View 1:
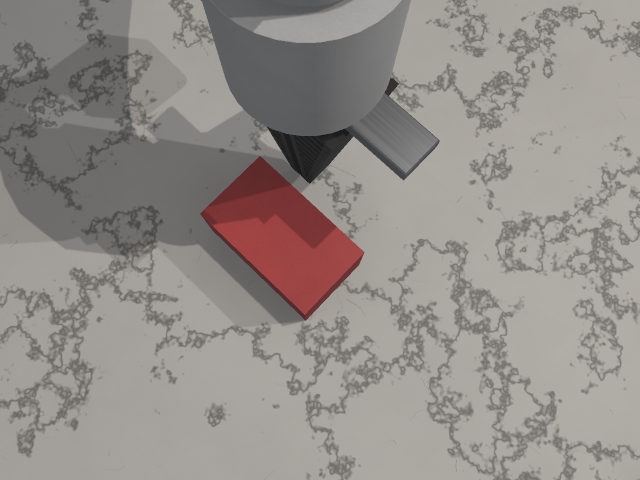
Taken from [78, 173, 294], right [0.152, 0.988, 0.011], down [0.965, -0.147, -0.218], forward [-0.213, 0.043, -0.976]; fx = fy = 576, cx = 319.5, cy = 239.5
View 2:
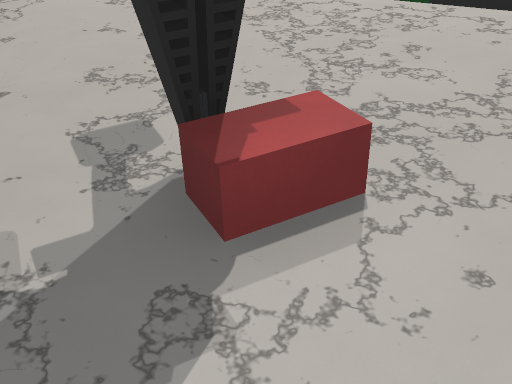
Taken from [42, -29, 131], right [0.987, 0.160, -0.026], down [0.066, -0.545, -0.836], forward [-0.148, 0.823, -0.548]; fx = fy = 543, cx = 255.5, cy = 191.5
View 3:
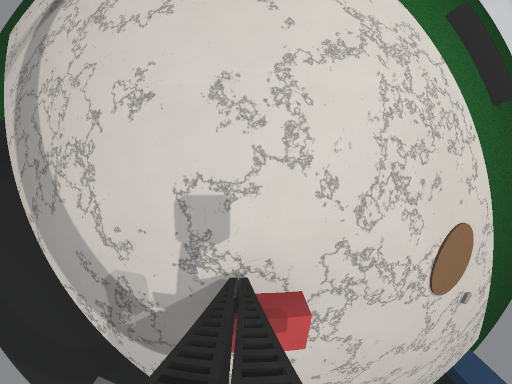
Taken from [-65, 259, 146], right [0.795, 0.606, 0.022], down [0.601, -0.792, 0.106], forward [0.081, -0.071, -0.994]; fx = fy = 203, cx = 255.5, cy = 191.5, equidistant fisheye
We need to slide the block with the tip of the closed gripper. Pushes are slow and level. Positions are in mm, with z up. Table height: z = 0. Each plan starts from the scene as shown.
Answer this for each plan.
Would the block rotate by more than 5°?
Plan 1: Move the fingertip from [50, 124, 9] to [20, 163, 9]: No
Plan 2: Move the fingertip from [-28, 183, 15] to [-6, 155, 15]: Yes
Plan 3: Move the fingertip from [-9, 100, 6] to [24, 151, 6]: No
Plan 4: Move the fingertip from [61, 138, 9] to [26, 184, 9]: Yes
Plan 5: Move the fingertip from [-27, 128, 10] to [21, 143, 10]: Yes
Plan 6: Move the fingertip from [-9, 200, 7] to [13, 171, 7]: No
